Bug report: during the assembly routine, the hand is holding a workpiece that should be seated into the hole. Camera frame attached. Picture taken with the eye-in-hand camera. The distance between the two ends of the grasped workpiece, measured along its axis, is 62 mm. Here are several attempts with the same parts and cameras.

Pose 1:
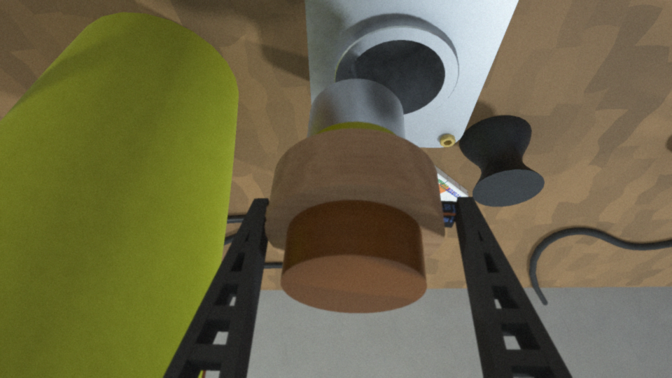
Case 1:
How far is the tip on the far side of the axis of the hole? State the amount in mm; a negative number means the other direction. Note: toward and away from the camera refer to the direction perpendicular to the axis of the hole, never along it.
6.8
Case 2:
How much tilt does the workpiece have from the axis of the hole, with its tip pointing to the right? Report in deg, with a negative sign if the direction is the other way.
1
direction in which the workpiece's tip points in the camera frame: [0.04, -0.80, 0.59]

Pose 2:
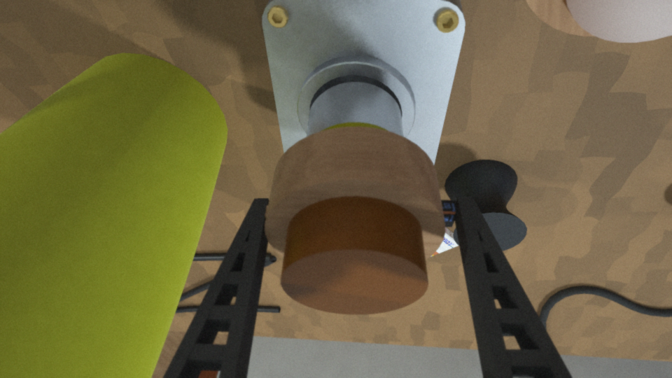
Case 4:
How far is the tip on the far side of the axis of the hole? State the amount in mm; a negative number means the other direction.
-0.1
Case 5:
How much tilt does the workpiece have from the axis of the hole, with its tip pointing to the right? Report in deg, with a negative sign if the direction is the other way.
-5
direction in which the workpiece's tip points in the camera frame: [0.03, -0.78, 0.63]

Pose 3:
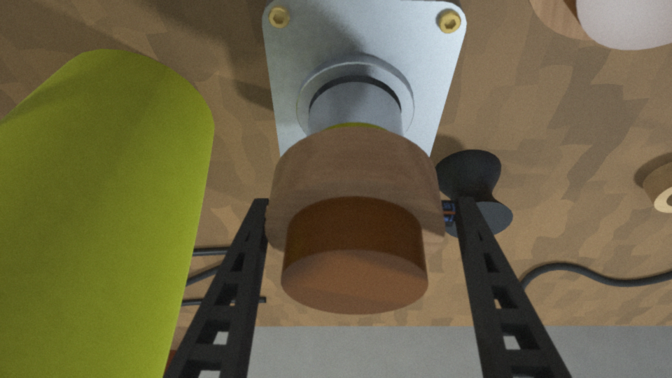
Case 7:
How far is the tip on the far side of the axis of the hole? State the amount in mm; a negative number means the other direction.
0.0
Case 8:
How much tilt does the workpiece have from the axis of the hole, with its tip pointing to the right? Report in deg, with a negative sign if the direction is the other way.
0
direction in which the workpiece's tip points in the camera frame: [0.03, -0.78, 0.63]

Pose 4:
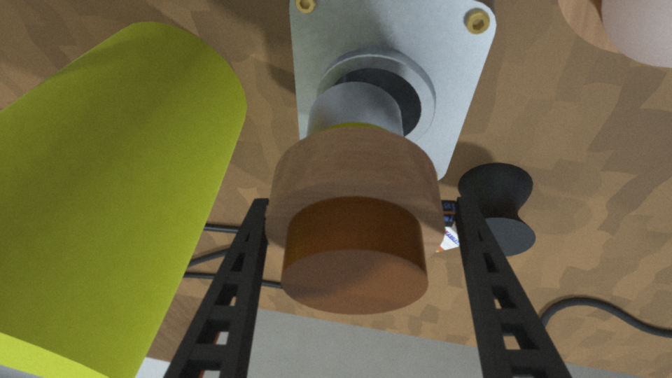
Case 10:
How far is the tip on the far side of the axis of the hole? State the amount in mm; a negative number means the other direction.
3.0
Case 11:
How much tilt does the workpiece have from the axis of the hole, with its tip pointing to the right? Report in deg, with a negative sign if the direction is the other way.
-10
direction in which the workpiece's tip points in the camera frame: [0.03, -0.78, 0.63]

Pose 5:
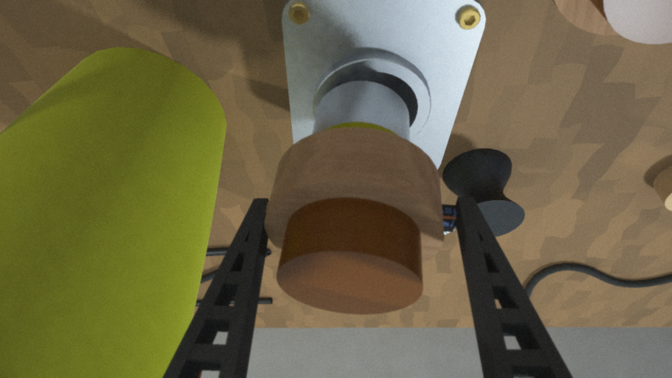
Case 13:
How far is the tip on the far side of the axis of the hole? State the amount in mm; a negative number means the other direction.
-0.5
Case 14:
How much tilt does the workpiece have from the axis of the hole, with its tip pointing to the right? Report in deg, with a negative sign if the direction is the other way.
4
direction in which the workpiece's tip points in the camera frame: [0.10, -0.79, 0.61]

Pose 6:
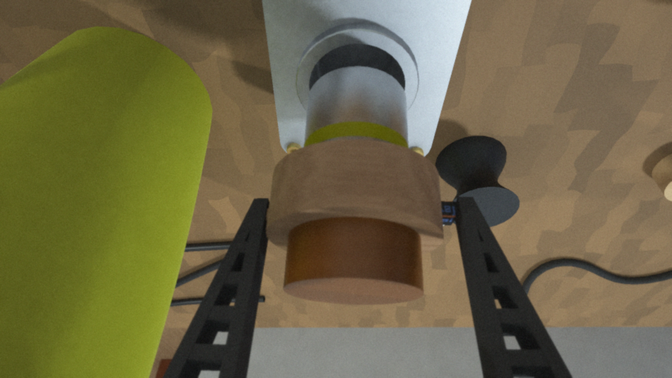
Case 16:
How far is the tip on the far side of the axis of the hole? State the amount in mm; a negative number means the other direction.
0.0
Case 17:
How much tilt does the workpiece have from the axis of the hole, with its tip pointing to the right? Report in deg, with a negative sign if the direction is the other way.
1
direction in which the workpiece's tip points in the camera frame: [0.04, -0.90, 0.43]

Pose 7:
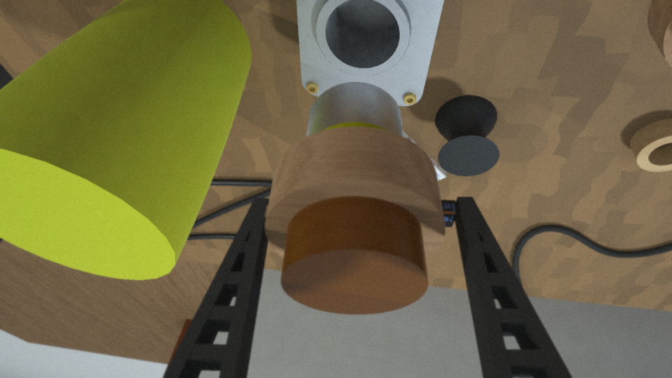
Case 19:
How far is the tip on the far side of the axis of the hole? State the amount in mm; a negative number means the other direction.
-0.7
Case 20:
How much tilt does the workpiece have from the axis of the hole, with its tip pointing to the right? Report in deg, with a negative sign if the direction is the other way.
-7
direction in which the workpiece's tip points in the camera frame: [0.03, -0.78, 0.63]

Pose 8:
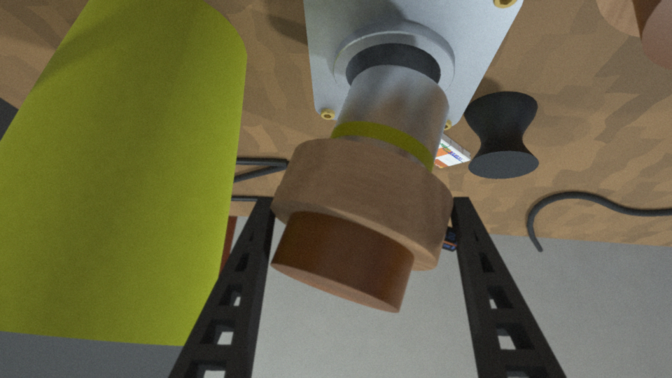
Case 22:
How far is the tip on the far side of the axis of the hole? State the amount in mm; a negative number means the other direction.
-6.0
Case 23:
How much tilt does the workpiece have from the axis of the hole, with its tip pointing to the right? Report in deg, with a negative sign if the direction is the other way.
13
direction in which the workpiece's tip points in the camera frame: [0.34, -0.88, 0.32]
